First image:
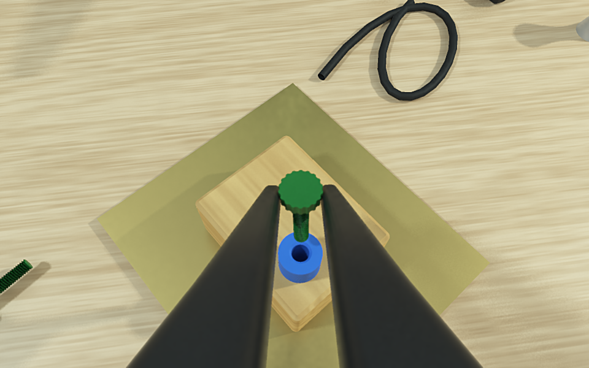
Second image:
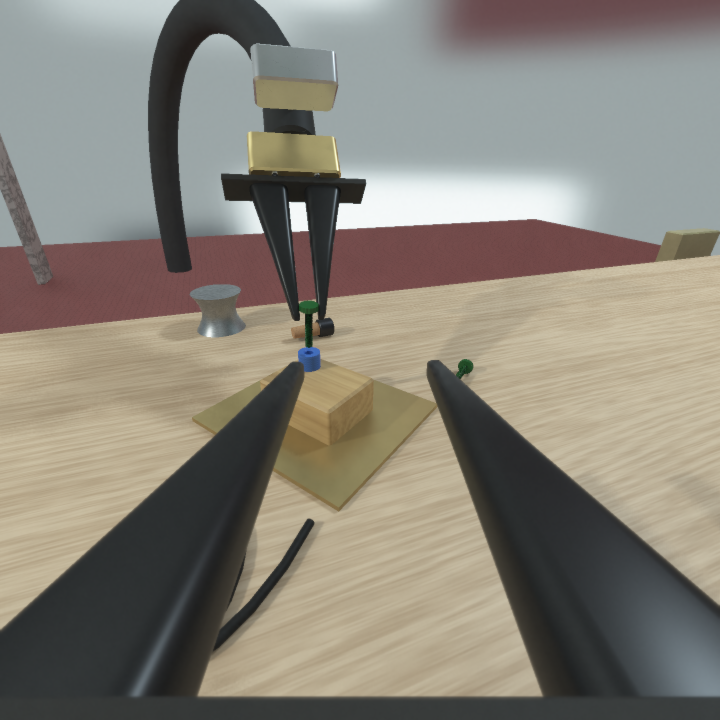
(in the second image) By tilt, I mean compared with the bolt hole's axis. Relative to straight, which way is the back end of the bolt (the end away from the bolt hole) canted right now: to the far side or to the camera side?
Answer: Camera side
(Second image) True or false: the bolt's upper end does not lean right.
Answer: false
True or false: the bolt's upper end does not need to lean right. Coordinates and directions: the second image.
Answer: true
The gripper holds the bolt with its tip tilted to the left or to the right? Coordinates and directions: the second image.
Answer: The tip is tilted to the left.
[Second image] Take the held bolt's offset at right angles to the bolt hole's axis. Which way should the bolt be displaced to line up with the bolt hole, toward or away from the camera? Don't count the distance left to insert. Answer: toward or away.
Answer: away
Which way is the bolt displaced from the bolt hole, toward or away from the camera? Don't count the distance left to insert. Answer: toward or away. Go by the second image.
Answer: toward
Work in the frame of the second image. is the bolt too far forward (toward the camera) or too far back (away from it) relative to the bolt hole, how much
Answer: too far forward, 4 mm
